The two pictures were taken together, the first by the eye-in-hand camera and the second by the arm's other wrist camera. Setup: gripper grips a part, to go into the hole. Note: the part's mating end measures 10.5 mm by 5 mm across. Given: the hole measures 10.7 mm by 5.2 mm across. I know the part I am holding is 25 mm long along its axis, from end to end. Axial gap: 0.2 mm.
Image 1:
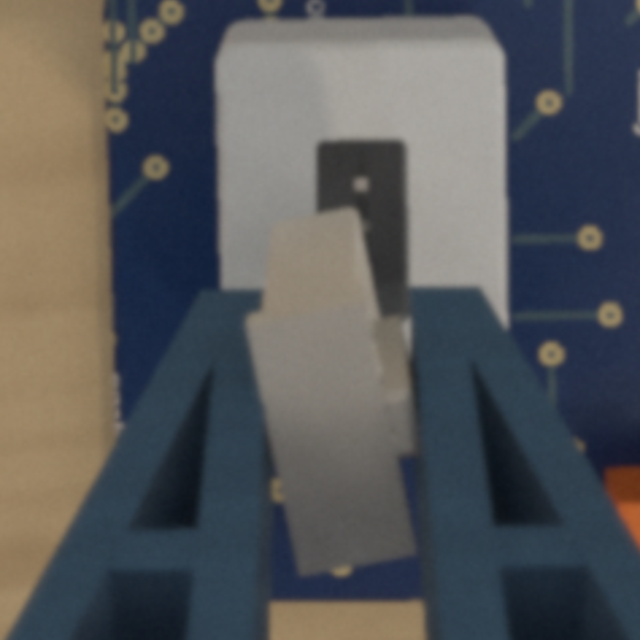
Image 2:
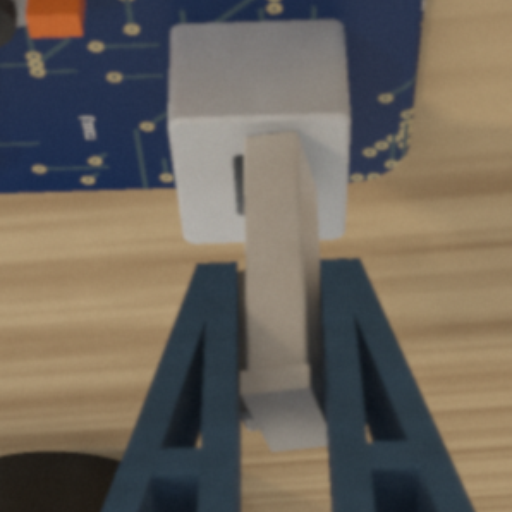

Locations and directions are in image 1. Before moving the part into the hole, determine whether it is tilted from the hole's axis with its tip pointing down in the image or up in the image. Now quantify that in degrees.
0°
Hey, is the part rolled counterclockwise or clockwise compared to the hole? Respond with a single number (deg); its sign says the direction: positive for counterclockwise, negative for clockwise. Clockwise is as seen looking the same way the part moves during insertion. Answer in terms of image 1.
10
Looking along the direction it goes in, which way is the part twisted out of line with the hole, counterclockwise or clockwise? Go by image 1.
It's twisted 10° counterclockwise out of line.
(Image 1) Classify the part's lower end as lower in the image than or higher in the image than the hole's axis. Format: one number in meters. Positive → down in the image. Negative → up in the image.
0.0040
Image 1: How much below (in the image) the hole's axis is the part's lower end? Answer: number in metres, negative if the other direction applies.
0.0040
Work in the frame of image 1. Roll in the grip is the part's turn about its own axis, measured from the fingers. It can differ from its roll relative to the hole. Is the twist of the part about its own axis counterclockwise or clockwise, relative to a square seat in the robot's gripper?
Counterclockwise
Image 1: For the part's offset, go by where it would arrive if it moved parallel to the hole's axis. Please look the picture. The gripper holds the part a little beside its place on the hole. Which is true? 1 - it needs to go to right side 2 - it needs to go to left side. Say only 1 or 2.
1
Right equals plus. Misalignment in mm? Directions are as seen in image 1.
-1.8 mm
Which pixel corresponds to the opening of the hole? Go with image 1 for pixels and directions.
(362, 232)
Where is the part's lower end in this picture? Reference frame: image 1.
(331, 302)
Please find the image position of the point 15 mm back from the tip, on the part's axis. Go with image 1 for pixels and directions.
(331, 376)
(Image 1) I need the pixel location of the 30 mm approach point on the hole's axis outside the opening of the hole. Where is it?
(373, 382)
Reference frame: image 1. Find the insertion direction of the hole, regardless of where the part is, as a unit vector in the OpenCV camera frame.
[0.03, -0.10, 0.99]
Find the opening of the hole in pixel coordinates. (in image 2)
(262, 185)
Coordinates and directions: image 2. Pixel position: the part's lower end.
(281, 162)
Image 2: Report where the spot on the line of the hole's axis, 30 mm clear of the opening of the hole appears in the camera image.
(269, 493)
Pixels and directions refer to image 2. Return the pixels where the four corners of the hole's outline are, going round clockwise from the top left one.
(232, 154), (289, 153), (290, 214), (236, 215)
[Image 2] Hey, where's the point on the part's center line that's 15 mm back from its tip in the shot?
(285, 307)
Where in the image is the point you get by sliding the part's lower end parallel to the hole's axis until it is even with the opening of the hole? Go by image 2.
(281, 161)
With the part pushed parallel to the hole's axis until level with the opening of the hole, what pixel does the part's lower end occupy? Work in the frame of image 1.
(331, 301)
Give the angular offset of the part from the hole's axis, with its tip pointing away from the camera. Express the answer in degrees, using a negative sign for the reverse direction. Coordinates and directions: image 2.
0
